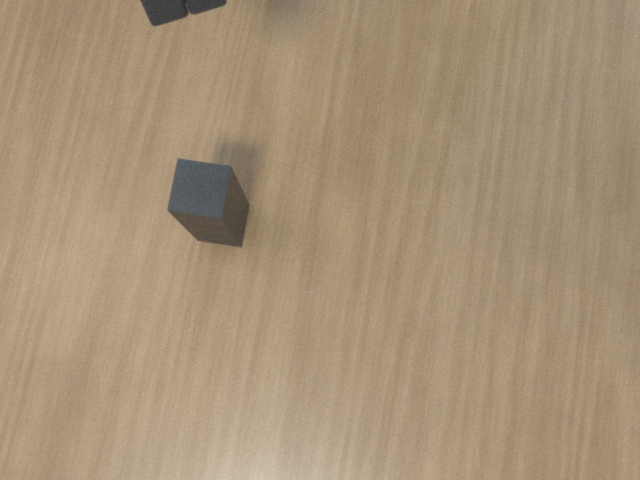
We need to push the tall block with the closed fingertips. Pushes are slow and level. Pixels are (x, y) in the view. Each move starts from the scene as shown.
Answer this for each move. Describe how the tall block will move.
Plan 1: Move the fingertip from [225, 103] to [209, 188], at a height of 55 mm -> It starts to tip over.
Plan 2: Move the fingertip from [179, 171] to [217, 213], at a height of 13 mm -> It slides, and turns clockwise by about 10° (seen from above).
